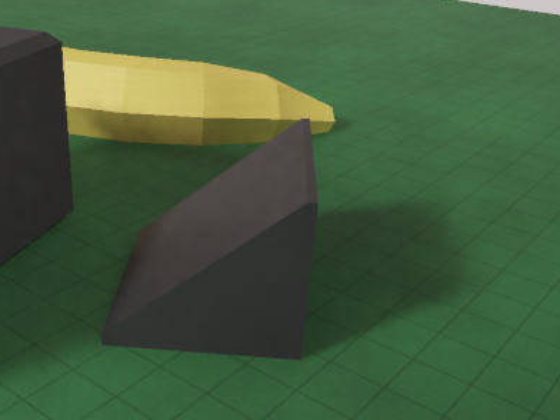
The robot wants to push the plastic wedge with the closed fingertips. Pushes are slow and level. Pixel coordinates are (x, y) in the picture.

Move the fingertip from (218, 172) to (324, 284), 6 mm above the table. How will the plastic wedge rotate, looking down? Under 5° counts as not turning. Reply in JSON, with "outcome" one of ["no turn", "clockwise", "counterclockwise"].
{"outcome": "clockwise"}
